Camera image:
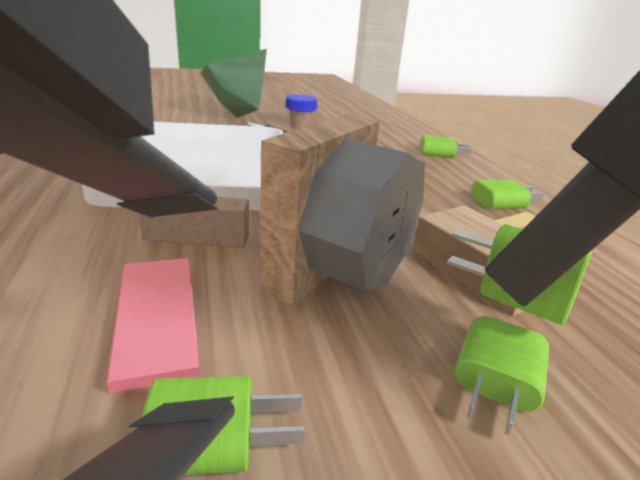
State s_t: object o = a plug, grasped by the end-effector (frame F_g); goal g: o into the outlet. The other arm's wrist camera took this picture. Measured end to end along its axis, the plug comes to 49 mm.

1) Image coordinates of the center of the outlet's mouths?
(393, 224)

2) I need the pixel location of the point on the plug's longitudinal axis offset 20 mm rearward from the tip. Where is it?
(498, 261)

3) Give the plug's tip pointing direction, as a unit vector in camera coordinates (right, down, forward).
[-0.78, -0.31, 0.54]

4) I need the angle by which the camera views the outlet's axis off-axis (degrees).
72

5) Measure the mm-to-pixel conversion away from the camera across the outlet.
0.7

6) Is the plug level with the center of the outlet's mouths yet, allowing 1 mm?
No

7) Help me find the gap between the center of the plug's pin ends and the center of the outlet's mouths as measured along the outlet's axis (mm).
27

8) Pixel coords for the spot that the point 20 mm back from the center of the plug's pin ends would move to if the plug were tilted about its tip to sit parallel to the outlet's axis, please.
(499, 261)

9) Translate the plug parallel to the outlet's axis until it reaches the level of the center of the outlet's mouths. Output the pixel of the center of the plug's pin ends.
(394, 227)

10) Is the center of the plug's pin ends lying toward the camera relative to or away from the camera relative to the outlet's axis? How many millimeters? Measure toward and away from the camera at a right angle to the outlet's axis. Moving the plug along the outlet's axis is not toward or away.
3 mm away

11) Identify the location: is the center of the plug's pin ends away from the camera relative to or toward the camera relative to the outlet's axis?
Away

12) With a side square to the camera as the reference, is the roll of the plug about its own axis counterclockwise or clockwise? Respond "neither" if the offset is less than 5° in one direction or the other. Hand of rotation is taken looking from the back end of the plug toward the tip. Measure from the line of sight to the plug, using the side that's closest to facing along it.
Counterclockwise

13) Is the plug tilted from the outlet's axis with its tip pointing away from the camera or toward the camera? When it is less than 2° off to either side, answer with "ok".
Away

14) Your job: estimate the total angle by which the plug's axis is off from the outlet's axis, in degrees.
6
